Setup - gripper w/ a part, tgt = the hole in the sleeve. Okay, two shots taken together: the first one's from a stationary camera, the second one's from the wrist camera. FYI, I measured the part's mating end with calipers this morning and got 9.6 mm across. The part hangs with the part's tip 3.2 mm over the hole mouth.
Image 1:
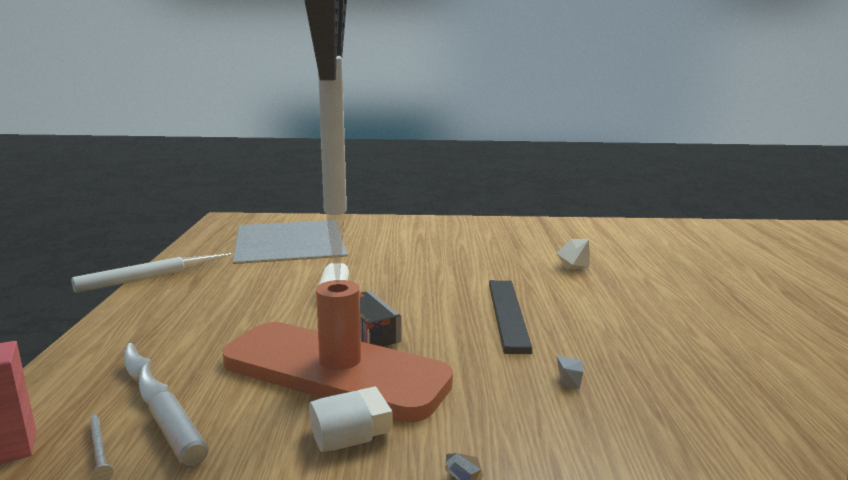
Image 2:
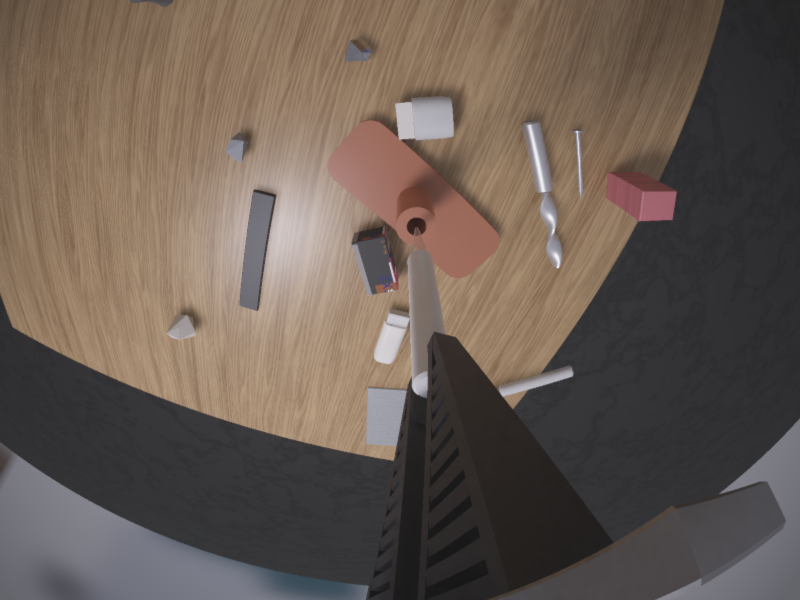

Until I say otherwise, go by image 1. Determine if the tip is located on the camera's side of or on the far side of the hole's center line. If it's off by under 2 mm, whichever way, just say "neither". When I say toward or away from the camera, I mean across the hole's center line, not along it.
neither
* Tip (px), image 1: (337, 282)
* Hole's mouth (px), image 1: (337, 288)
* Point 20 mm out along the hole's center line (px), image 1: (336, 252)
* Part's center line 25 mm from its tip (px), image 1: (336, 237)
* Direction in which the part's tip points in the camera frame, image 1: [-0.01, 0.95, 0.32]
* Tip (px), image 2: (416, 228)
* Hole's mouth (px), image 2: (416, 226)
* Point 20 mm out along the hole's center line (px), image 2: (418, 241)
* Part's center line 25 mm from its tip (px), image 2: (418, 247)
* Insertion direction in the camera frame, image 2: [0.01, -0.56, 0.83]
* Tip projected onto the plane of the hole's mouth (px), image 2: (416, 226)
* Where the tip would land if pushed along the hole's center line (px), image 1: (338, 288)
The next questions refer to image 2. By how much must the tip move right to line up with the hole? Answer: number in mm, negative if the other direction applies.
0.1
